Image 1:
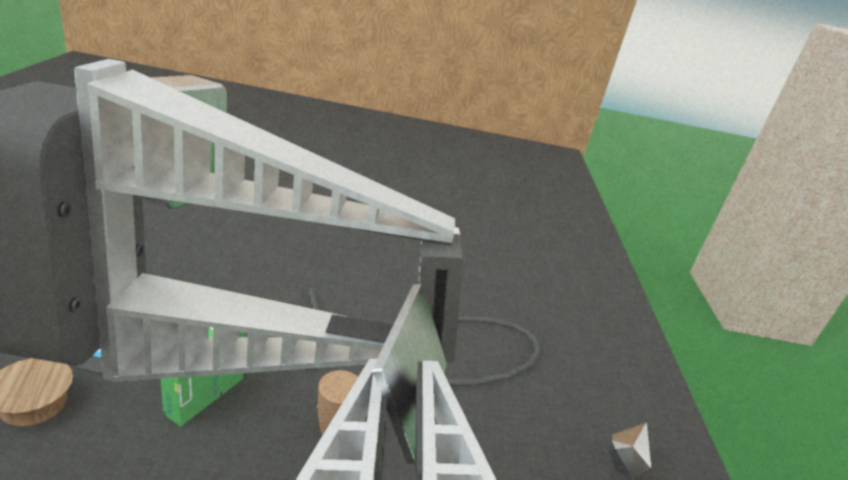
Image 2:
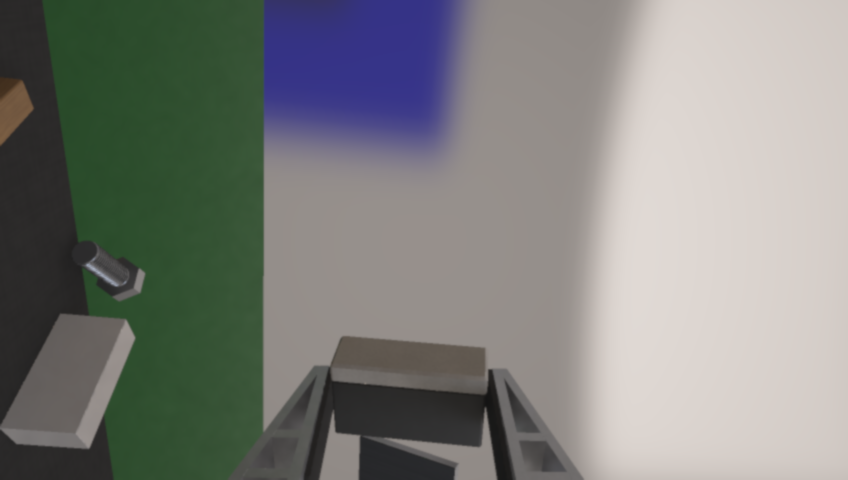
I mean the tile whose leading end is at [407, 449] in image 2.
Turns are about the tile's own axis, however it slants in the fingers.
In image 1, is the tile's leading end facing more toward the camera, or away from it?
Away

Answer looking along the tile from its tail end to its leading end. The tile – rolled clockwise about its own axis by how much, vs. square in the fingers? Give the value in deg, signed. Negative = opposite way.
-19

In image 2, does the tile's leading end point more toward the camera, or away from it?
Toward

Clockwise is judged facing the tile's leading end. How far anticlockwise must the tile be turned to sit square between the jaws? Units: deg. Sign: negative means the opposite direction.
+19
